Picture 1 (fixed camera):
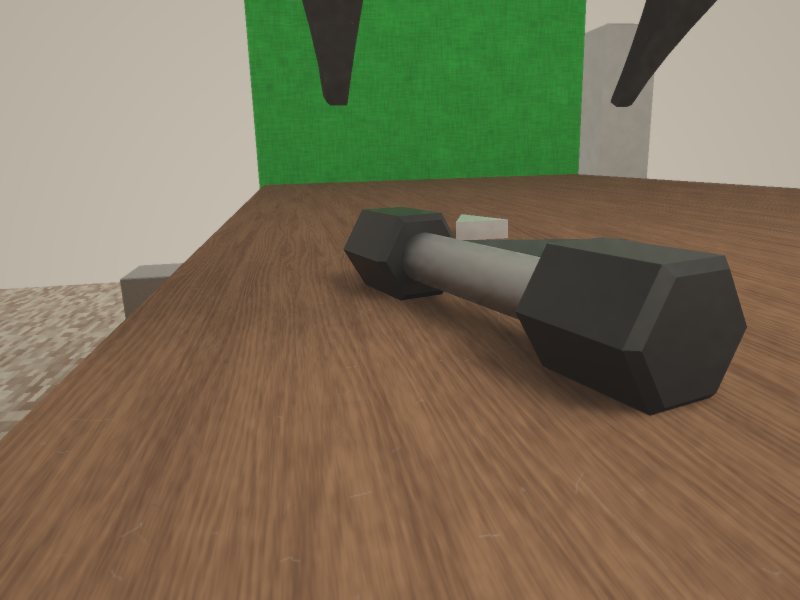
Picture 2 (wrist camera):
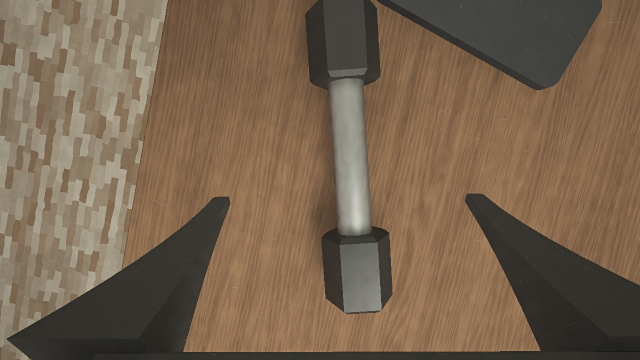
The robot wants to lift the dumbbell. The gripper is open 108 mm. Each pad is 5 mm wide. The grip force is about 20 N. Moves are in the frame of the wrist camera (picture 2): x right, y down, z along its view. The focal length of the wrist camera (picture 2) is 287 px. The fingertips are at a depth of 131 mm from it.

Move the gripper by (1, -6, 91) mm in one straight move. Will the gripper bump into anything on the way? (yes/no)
yes

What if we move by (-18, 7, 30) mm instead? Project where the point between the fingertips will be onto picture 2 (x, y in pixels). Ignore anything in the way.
(309, 207)

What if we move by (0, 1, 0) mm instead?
(346, 200)

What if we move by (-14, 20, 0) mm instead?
(317, 241)

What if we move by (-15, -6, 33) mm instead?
(315, 183)

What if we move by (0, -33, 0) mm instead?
(346, 127)

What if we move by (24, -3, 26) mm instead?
(386, 190)

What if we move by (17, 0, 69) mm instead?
(361, 192)

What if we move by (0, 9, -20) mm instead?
(351, 225)
